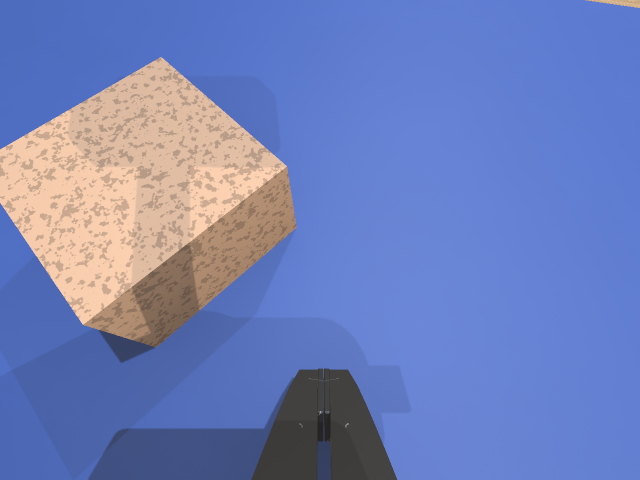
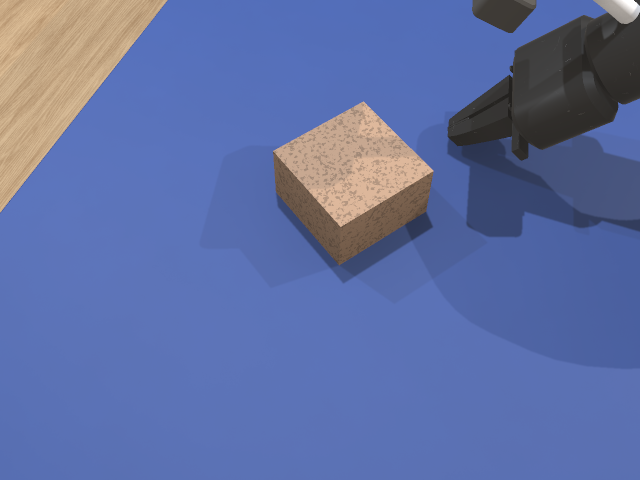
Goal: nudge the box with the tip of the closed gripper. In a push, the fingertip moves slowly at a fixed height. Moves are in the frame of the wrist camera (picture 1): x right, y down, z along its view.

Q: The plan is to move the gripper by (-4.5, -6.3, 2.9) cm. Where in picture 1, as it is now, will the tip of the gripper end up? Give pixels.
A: (217, 206)

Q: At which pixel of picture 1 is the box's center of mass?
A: (158, 200)

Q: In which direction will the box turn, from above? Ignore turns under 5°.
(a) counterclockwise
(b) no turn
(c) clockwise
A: a
